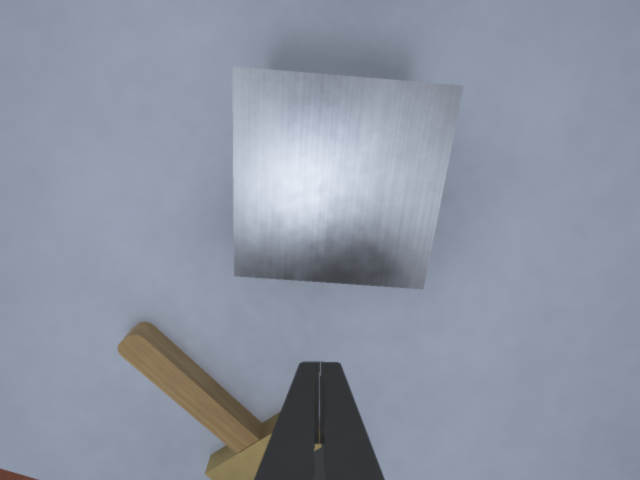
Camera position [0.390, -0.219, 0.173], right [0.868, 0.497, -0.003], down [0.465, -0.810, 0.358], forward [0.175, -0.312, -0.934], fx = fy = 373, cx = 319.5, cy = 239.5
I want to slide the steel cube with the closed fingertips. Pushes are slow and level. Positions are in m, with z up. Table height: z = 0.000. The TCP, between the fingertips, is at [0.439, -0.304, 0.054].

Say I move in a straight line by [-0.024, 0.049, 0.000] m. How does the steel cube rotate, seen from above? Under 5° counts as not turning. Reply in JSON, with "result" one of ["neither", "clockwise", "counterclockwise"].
{"result": "neither"}
